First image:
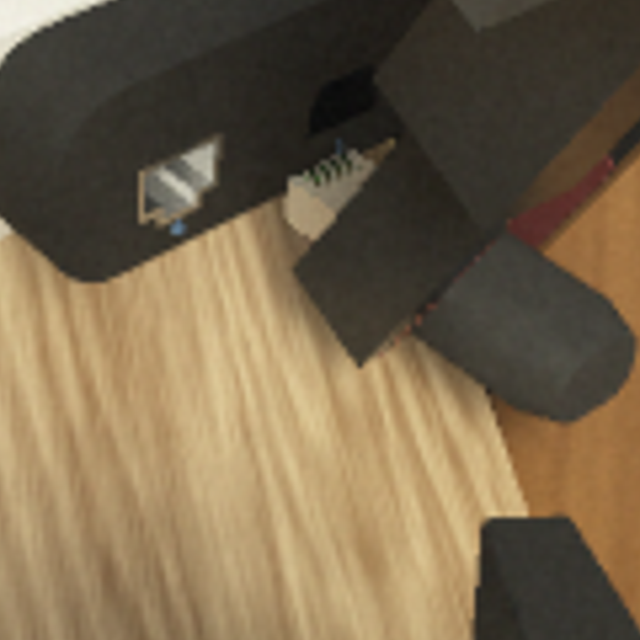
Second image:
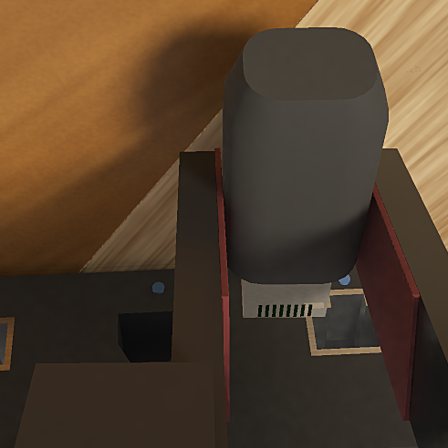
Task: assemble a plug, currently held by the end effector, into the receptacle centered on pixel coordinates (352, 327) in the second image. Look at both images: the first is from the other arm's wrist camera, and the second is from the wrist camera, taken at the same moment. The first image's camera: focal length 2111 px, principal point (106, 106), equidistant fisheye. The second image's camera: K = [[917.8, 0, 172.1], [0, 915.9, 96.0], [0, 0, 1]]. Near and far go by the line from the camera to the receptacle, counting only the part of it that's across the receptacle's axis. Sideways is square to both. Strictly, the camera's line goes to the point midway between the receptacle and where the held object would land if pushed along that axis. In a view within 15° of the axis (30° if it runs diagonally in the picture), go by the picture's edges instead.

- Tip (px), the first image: (317, 184)
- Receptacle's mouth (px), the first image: (179, 178)
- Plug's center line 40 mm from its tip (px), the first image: (539, 337)
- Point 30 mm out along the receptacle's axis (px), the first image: (332, 298)
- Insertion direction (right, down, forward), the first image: [-0.62, -0.48, 0.62]
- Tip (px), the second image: (282, 297)
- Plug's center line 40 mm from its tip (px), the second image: (302, 122)
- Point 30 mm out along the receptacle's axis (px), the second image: (376, 214)
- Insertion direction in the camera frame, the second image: [0.04, 0.68, 0.73]
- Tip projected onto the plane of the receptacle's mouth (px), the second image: (277, 344)
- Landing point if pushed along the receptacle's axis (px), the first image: (247, 132)
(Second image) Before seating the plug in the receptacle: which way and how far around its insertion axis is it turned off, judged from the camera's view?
clockwise 2°
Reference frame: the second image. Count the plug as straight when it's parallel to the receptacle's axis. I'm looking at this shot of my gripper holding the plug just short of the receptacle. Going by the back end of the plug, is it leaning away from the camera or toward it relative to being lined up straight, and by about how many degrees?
Toward the camera, 2°
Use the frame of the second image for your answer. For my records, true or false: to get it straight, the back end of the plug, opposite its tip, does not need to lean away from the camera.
False
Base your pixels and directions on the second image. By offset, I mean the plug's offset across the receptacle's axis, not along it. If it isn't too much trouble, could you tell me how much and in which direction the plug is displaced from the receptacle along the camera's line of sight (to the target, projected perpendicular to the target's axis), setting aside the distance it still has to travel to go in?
5.4 mm toward the camera
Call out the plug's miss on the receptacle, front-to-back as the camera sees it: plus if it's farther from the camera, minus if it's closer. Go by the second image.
-5.4 mm
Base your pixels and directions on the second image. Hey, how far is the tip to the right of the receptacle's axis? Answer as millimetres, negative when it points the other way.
-10.9
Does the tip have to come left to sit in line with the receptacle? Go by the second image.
No
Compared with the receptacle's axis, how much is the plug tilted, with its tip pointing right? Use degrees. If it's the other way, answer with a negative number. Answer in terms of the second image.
-1
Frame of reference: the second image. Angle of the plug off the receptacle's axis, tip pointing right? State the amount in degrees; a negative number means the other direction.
-1
